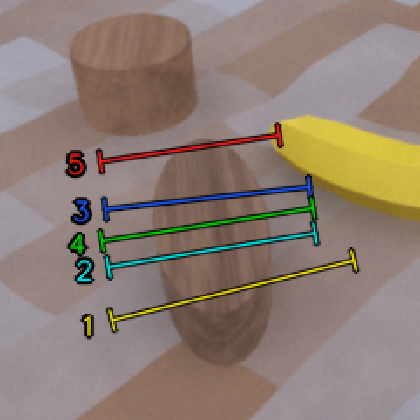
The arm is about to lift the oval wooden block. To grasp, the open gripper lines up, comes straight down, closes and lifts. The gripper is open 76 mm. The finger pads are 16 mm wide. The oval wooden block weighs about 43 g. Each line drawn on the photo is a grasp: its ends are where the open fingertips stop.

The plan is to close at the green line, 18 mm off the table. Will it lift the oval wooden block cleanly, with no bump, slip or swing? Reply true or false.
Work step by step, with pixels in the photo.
Open fingertips: (101, 241) and (313, 208)
Way in: clear.
The fingers overlap it by 6 mm from their tips.
Width at the pads: 39 mm
Once gripped, the pads press on it head-on.
Weight: about 43 g
Center of mass: (212, 240), 2 mm horizontally from the middle of where it's gripped
The pads can hold that.
Answer: true
